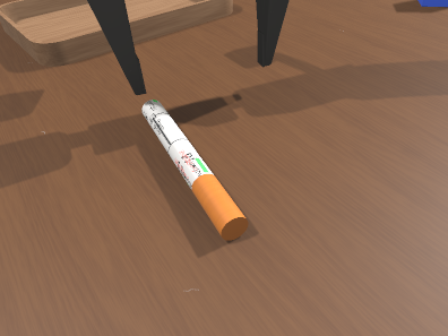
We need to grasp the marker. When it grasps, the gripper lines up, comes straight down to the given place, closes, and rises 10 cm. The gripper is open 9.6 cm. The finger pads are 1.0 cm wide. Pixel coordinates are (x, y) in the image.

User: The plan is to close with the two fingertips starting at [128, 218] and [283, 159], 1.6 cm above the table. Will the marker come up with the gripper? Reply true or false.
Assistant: false
